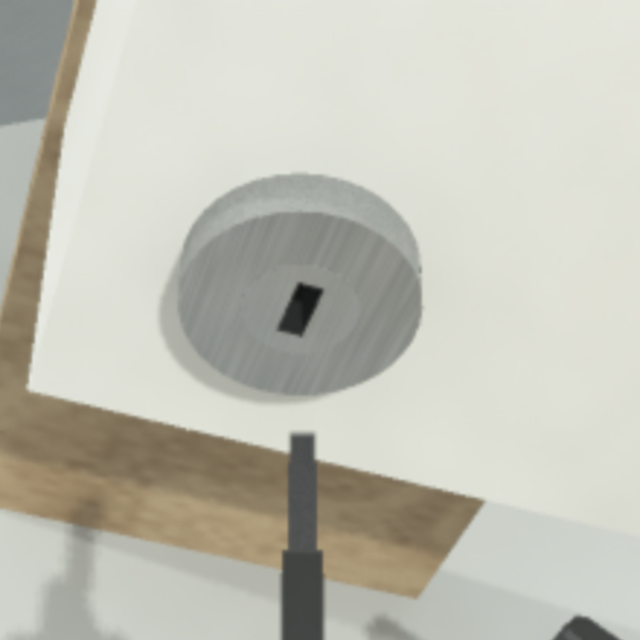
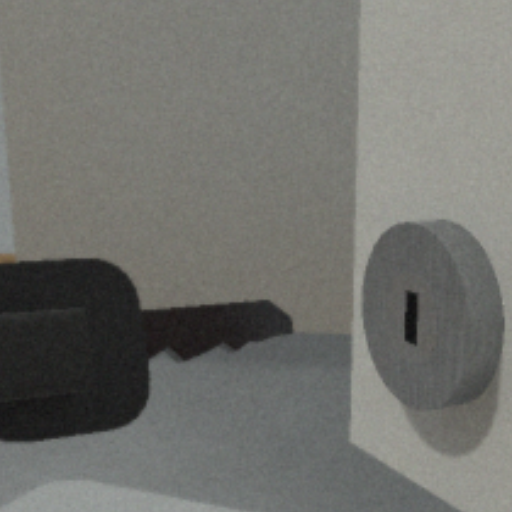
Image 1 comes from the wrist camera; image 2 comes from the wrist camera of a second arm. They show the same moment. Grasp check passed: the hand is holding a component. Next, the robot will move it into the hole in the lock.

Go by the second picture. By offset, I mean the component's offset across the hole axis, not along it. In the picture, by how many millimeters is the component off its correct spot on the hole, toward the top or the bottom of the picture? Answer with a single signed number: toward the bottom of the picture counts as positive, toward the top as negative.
-1.1 mm
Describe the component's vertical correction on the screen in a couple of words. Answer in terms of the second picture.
Move it down
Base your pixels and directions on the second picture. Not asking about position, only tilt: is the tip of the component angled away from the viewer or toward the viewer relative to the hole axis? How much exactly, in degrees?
0 deg
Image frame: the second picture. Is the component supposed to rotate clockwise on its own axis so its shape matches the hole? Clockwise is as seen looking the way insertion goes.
Yes
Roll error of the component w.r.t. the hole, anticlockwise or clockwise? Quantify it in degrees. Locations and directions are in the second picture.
Anticlockwise, 19 deg
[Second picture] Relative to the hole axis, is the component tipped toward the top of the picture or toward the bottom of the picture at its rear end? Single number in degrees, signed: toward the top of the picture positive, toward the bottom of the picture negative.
1
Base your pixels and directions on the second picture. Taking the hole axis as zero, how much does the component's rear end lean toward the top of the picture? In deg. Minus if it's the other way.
1
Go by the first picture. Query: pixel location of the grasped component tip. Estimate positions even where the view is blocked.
(302, 438)
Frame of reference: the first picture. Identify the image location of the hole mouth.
(300, 309)
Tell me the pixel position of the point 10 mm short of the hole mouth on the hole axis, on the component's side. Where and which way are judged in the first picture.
(299, 375)
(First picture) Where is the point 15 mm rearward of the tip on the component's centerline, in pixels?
(302, 551)
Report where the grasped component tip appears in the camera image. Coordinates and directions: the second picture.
(287, 326)
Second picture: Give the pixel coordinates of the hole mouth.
(411, 317)
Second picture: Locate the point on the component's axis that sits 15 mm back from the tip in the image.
(180, 337)
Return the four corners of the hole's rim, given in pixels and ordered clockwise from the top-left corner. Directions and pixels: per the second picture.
(406, 289), (419, 294), (416, 345), (404, 340)
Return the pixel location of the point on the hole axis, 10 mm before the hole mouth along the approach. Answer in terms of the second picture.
(351, 325)
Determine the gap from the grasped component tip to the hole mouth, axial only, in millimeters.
19.9 mm
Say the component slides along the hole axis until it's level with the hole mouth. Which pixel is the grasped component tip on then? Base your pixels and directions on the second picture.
(412, 310)
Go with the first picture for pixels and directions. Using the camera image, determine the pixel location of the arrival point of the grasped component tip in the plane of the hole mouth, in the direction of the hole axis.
(304, 302)
